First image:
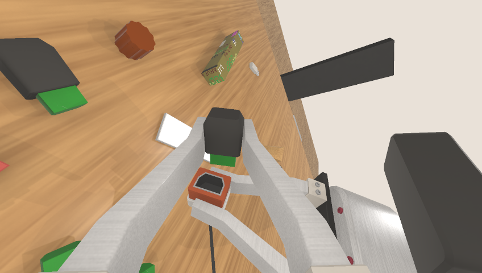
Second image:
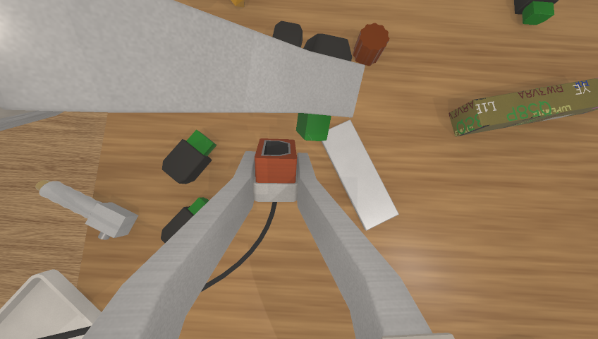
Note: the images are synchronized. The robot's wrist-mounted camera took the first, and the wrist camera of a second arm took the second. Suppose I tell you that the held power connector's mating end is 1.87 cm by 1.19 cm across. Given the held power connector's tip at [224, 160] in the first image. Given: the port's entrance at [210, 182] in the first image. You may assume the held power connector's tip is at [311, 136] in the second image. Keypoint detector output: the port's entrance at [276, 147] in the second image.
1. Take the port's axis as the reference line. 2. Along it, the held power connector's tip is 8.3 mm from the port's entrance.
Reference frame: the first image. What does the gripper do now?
Swing the held power connector's rear end 4° right and 6° to the near side, pivoting on its tip. Twist it 8° clockwise, as seen from its rear end. Move the held power connector 9 mm left and 15 mm to the near side. Then guide it straight in.
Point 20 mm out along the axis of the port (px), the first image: [211, 166]
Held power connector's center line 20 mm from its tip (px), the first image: [224, 140]
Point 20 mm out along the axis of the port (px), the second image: [277, 109]
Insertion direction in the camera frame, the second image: [-0.06, 0.88, 0.47]
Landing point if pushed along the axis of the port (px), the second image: [309, 151]
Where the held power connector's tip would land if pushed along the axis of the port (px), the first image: [223, 166]
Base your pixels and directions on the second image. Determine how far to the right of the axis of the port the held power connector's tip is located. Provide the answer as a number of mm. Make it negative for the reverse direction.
+17
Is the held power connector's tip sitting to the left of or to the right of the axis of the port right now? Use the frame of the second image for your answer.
Right
